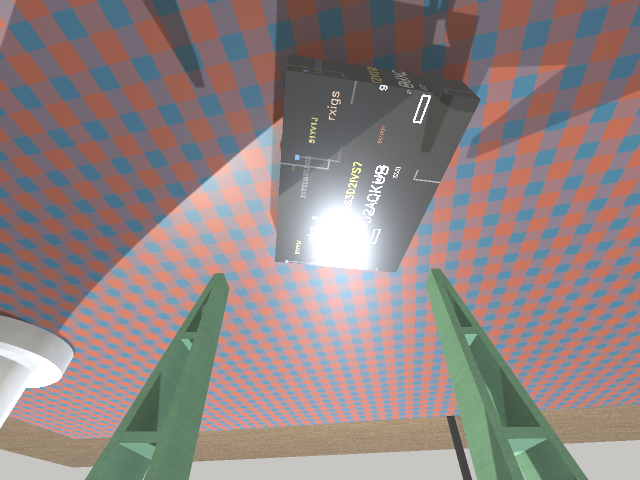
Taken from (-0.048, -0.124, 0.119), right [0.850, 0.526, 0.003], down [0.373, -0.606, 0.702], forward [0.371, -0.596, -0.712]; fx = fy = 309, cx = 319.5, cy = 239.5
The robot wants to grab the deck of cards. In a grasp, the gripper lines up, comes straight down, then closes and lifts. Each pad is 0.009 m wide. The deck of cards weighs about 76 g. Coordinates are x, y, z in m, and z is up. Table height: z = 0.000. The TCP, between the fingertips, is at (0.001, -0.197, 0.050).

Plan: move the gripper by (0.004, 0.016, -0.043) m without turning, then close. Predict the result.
It's held firmly, and lifts cleanly.

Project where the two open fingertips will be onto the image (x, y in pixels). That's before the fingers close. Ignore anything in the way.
(268, 184) and (436, 180)

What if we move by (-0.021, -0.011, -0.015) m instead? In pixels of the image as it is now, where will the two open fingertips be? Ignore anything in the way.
(174, 247) and (359, 243)

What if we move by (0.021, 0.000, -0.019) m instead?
(282, 261) and (452, 258)

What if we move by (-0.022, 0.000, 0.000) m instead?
(161, 258) and (378, 254)

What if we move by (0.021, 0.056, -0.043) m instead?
(354, 129) and (548, 123)

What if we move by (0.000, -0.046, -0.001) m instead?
(191, 333) and (351, 330)

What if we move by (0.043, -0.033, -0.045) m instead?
(294, 273) and (419, 271)

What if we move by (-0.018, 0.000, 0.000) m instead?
(175, 263) and (389, 258)
